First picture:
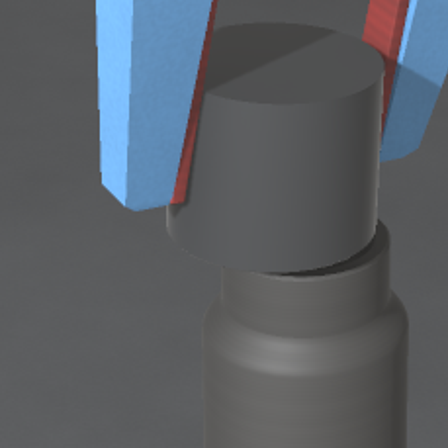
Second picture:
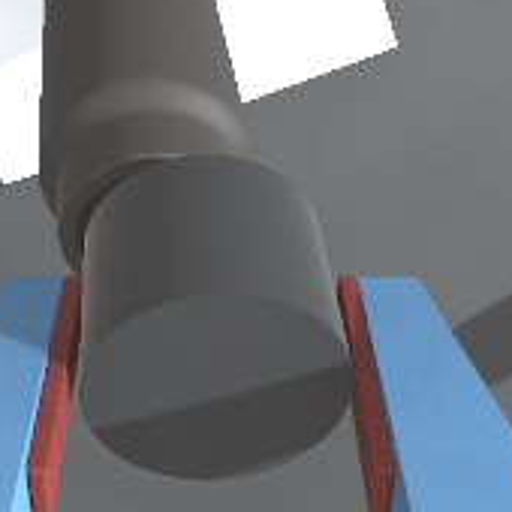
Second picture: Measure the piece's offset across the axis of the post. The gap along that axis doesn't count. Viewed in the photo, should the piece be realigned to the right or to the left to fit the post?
Left

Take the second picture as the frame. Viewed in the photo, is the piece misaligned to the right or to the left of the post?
Right

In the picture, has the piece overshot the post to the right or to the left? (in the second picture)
It has overshot to the right.

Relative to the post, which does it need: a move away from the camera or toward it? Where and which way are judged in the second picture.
toward

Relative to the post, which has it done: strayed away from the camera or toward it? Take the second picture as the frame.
away

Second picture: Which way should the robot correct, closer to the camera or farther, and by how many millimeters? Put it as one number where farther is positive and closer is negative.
-0.7 mm

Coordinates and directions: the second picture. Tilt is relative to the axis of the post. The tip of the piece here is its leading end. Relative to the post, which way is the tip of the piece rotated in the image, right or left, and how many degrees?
Right, 2.5 degrees

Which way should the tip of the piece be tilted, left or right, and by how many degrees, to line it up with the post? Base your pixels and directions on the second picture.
Left, 2.5 degrees

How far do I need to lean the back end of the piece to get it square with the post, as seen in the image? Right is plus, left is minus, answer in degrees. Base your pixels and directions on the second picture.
2.5°
